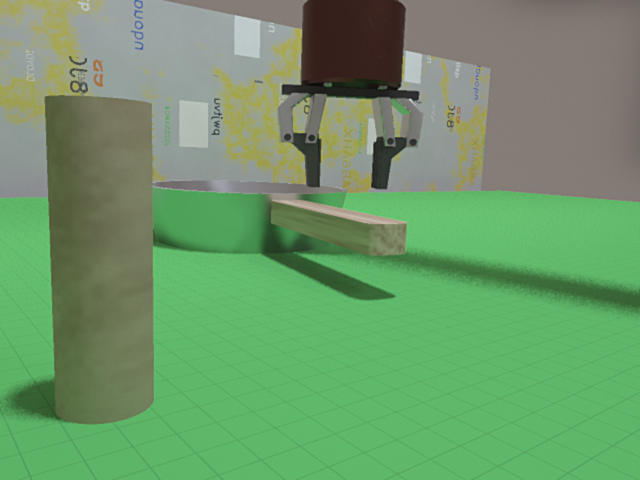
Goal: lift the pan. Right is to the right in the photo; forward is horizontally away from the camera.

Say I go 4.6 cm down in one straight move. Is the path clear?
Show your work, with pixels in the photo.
Path of the gripper's tip: (346, 187) to (343, 255)
Height above the table: 4.4 cm to -0.2 cm
After 0.4 cm, a finger hits the pan at (317, 193).
Answer: No
